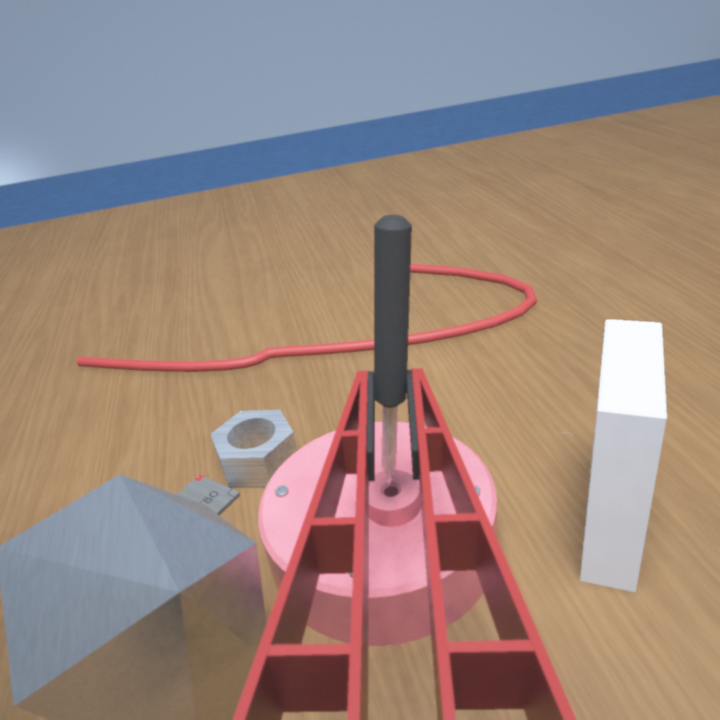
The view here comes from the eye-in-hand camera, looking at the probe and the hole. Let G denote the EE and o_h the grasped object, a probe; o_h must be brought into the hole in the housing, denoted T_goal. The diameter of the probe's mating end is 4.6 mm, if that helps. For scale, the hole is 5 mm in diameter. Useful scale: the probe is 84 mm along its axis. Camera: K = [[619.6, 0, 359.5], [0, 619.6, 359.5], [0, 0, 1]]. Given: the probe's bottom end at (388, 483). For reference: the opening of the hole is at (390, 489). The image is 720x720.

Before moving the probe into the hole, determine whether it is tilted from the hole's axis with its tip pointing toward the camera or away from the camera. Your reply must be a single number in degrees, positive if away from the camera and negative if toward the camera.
-4.9

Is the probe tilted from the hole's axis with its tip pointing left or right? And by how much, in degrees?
Left, 6.7°

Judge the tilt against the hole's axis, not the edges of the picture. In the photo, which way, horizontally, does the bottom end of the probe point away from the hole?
Left

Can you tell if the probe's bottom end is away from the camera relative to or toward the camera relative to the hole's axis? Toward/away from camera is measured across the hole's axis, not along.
Toward

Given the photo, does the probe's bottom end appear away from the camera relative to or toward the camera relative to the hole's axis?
Toward

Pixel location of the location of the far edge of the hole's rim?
(390, 484)

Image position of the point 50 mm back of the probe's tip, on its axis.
(391, 339)

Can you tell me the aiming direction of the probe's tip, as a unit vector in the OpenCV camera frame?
[0.01, 0.89, 0.45]

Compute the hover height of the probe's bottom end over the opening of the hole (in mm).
9 mm

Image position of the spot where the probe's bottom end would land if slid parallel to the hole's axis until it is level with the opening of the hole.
(391, 504)

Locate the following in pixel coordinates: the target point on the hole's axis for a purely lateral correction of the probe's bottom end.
(388, 469)
